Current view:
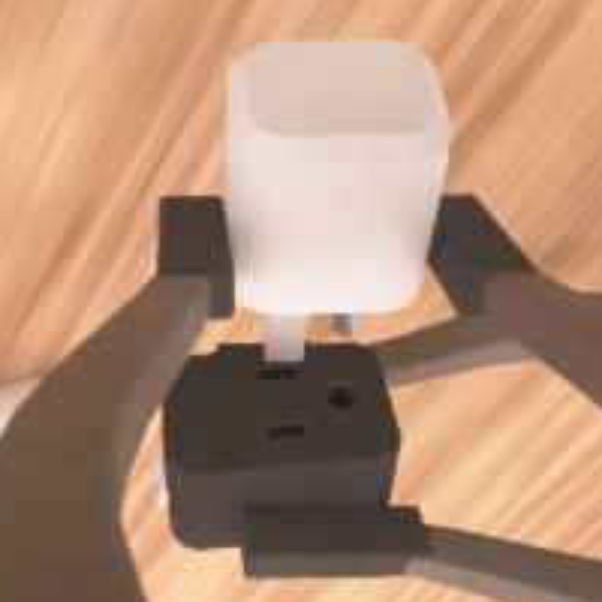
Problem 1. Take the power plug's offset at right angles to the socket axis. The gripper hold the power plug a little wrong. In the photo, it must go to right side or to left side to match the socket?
Right side
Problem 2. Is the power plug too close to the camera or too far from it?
Too far
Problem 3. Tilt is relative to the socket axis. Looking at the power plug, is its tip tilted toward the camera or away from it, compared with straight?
away
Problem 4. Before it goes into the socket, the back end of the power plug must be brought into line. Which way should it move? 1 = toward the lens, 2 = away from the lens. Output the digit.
2
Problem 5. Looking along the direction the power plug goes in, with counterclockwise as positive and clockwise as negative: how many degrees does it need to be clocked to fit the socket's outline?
5.0°
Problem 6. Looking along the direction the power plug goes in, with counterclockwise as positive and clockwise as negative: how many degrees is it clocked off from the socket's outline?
-5.0°
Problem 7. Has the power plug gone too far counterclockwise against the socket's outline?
No
